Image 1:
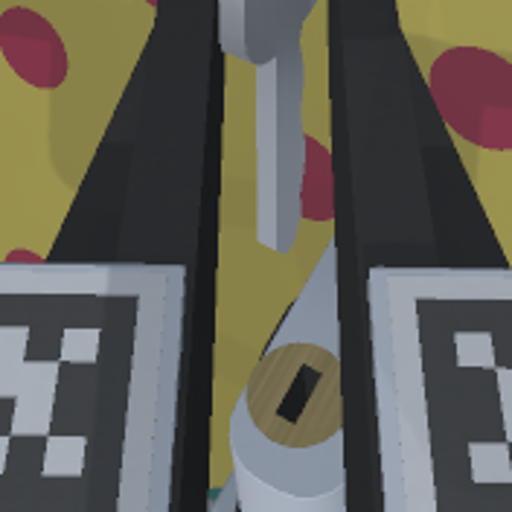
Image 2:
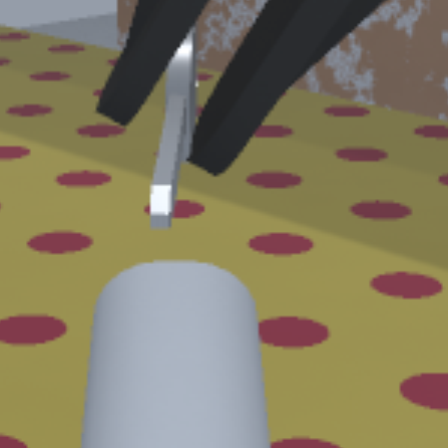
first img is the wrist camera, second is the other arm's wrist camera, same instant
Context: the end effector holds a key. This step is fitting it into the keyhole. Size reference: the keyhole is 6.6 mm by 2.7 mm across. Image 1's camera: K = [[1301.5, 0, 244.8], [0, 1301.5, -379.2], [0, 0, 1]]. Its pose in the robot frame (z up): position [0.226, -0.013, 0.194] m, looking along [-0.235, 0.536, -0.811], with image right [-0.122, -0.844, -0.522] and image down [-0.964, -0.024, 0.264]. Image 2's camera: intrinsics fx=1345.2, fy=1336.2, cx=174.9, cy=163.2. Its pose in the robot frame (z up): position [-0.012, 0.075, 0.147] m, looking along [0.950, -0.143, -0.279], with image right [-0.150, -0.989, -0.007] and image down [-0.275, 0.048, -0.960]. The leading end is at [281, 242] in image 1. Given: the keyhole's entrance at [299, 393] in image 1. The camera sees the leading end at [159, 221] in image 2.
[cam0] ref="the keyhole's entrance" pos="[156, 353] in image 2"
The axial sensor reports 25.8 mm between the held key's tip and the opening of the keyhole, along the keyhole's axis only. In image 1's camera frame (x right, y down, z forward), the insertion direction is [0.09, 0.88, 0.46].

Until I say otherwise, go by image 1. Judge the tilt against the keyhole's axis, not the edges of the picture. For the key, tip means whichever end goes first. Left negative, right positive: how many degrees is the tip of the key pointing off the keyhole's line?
-5°

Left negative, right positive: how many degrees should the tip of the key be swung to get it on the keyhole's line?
5°

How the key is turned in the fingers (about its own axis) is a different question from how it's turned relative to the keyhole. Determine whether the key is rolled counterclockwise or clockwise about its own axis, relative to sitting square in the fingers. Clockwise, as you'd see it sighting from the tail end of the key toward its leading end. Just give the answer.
Clockwise

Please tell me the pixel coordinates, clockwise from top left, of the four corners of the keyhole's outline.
[302, 363], [323, 373], [295, 425], [274, 413]

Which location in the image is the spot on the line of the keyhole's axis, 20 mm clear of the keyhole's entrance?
[285, 279]

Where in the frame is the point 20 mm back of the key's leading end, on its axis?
[281, 106]

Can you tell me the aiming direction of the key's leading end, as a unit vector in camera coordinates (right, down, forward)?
[0.01, 0.89, 0.46]

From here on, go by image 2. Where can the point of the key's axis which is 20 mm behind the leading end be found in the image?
[171, 149]

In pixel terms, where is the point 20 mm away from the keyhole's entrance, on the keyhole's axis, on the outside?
[158, 247]

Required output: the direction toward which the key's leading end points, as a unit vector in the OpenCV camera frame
[-0.07, 0.42, -0.91]

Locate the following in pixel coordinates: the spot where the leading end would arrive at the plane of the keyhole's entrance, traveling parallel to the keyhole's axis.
[156, 353]

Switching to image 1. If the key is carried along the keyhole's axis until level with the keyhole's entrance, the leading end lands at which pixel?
[299, 393]

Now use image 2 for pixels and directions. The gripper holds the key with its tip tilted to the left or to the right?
The tip is tilted to the left.

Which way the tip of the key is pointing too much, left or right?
It points too much to the left.
